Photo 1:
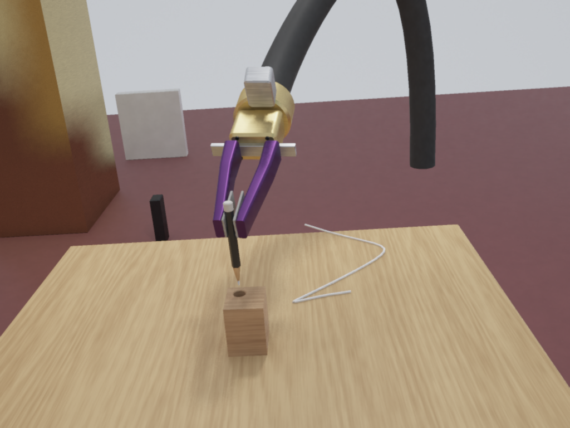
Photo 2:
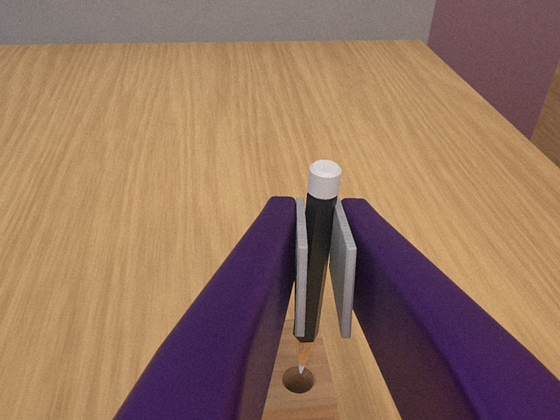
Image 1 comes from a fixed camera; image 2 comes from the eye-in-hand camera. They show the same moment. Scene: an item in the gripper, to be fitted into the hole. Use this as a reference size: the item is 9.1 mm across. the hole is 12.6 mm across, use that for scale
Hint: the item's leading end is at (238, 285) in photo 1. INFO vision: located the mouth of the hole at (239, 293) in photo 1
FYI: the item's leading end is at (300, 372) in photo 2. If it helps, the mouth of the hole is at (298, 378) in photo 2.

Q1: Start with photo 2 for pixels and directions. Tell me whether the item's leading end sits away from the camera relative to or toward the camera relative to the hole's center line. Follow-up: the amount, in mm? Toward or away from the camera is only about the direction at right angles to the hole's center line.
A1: Toward, 3.0 mm
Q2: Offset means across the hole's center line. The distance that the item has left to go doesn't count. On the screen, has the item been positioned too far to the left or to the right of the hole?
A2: It has been positioned too far to the right.
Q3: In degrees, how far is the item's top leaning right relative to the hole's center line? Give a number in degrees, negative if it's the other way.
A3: +1
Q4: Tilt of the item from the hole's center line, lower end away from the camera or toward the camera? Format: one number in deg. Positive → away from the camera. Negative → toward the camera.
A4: -1
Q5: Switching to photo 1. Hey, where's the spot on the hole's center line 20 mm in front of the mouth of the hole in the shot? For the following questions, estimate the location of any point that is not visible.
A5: (237, 275)
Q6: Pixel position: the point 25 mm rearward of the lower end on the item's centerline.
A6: (235, 263)
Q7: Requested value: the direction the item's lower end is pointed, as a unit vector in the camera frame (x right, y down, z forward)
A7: [0.09, 0.91, 0.40]
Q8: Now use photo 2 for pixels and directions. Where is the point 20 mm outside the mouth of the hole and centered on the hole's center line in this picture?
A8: (301, 345)
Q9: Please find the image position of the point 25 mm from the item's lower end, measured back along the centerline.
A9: (306, 327)
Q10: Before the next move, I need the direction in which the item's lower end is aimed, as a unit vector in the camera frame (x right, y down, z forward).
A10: [-0.05, 0.82, 0.57]
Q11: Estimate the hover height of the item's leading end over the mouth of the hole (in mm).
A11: 7.8 mm
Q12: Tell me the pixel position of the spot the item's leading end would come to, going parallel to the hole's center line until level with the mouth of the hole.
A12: (299, 384)
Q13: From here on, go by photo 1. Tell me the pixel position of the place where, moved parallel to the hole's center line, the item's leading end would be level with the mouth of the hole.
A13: (239, 291)
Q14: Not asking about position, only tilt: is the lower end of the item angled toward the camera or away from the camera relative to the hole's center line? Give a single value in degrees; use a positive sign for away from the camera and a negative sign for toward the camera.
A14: +1
